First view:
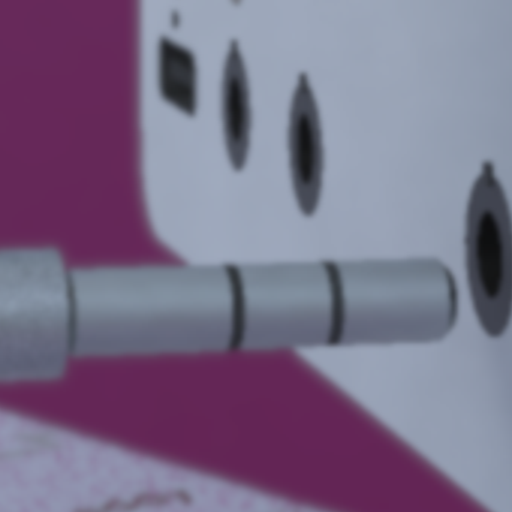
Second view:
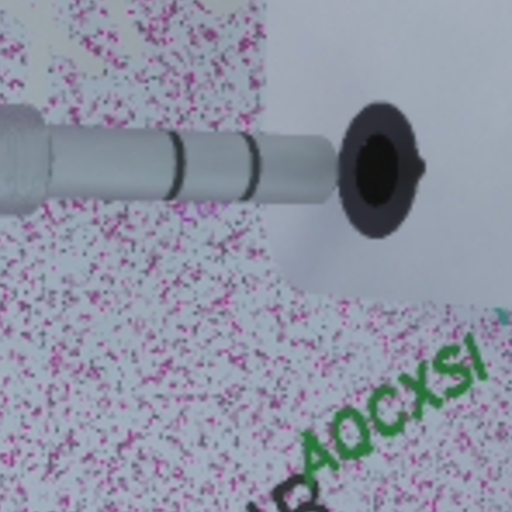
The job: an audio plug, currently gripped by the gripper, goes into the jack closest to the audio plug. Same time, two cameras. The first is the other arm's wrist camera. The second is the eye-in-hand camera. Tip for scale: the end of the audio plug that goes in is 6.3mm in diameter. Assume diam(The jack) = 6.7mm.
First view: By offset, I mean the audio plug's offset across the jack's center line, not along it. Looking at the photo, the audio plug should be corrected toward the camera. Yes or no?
Yes

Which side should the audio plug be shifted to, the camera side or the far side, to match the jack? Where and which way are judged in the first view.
The camera side, 0.7 mm.

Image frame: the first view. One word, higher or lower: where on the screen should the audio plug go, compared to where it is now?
higher

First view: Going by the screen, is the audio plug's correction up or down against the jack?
The correction is up on the screen.
